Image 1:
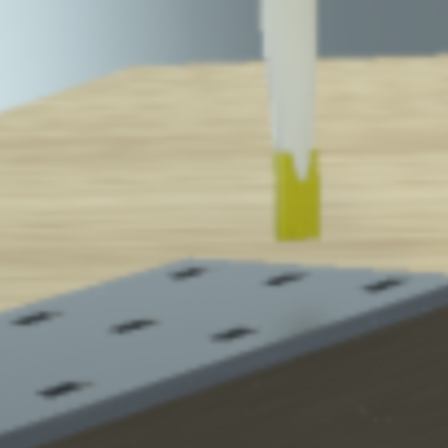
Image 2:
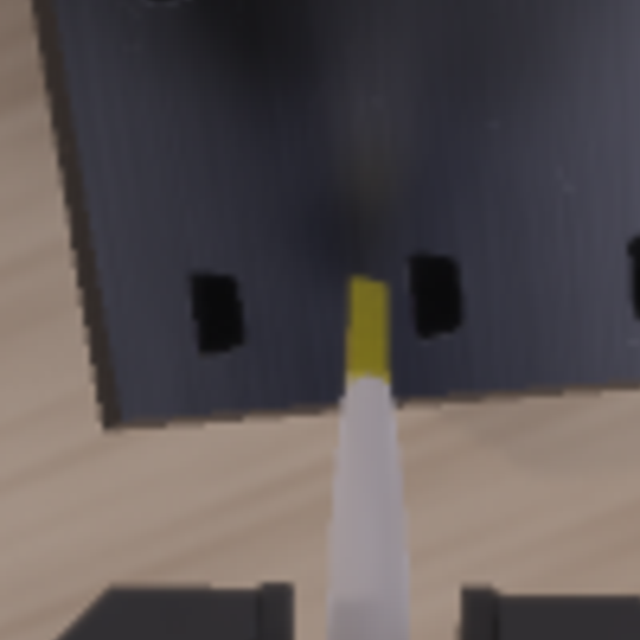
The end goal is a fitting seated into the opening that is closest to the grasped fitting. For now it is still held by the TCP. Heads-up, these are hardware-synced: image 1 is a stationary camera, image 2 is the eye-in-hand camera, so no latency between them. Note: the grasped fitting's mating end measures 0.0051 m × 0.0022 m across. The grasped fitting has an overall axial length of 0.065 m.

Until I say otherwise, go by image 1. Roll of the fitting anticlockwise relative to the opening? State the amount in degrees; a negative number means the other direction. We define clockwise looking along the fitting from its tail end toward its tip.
-8

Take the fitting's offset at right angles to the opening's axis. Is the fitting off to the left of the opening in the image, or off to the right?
It's off to the right.

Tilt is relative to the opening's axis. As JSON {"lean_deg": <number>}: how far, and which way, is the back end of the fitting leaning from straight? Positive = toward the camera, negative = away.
{"lean_deg": -4}

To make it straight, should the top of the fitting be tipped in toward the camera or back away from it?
It should be tipped 4 degrees in toward the camera.

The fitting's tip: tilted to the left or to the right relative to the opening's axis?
Left

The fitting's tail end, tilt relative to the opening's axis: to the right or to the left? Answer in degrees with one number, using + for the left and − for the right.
-3

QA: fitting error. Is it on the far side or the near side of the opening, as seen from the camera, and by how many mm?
Near side, 4.0 mm

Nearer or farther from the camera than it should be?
nearer
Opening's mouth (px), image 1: x=284, y=278
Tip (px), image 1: x=297, y=239
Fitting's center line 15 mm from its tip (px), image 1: x=292, y=96
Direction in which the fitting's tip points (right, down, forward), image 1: [0.02, 0.99, 0.10]
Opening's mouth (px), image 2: x=435, y=296
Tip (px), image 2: x=367, y=312
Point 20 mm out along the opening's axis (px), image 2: x=437, y=475
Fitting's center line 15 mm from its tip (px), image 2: x=368, y=468
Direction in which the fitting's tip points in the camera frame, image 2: [0.02, -0.60, 0.80]
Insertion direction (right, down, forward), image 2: [0.04, -0.52, 0.85]
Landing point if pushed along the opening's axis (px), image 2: x=368, y=273
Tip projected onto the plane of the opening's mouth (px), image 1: x=301, y=284

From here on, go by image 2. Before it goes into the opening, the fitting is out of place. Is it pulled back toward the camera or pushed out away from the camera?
Pulled back
